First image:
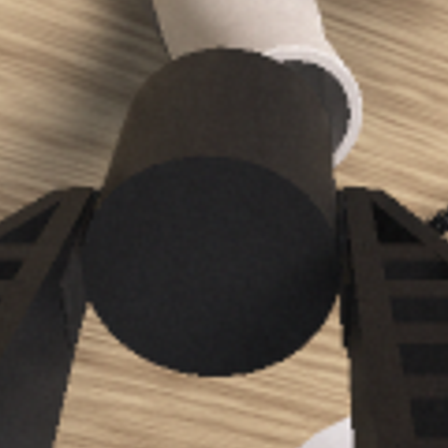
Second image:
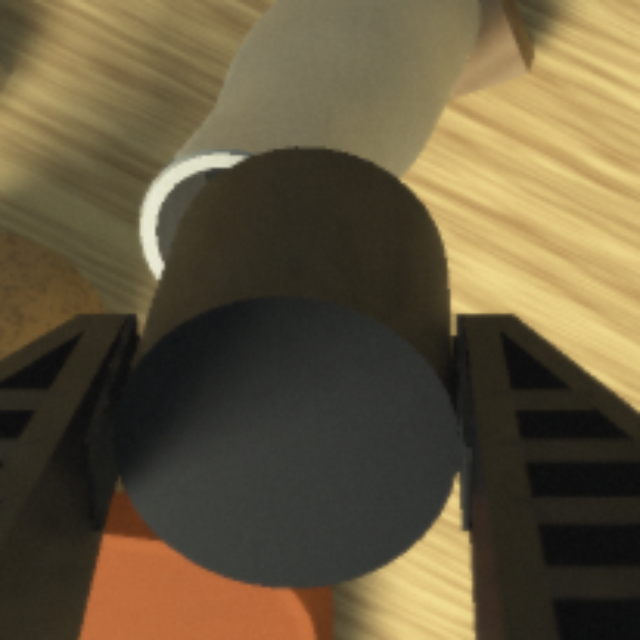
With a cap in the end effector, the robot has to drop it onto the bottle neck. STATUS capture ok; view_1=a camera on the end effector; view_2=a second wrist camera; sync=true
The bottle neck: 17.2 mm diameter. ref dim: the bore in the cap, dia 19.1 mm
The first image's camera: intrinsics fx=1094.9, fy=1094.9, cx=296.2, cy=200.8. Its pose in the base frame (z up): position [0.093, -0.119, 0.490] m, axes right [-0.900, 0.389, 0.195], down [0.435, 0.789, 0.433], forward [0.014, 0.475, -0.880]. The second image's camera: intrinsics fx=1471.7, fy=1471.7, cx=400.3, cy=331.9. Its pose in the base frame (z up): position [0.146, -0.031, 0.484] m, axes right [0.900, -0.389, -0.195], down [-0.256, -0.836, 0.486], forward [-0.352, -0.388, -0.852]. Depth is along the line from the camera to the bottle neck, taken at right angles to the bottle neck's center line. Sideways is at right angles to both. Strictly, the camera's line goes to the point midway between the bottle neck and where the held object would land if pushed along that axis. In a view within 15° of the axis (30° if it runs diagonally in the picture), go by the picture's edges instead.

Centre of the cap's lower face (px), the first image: [227, 145]
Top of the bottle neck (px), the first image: [290, 119]
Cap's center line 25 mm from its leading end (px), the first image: [212, 265]
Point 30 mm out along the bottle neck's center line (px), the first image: [354, 242]
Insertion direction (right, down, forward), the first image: [-0.20, -0.43, 0.88]
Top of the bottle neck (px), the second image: [234, 244]
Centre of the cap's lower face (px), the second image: [309, 276]
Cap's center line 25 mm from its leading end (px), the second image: [288, 441]
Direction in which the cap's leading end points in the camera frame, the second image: [0.00, -0.47, 0.88]
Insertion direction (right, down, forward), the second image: [0.20, -0.49, 0.85]
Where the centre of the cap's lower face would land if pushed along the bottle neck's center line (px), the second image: [324, 248]
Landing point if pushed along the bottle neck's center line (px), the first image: [221, 127]
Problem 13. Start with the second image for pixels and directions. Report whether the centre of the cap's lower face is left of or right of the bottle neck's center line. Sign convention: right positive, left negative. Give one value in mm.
6.6
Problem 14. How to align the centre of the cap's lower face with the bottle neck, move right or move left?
Left
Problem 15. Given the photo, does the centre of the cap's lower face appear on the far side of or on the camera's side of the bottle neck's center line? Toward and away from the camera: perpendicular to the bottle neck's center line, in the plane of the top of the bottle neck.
Camera's side
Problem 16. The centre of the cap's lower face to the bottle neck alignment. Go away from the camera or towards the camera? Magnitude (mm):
Away, 4.2 mm
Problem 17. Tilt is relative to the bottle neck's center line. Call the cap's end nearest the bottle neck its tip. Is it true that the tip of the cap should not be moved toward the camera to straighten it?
No
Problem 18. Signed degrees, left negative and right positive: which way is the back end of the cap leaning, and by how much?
+9°
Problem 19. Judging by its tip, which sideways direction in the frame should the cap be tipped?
Right
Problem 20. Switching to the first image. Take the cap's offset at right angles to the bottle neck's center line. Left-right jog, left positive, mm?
-7.5 mm
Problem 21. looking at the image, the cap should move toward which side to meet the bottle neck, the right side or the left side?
the right side
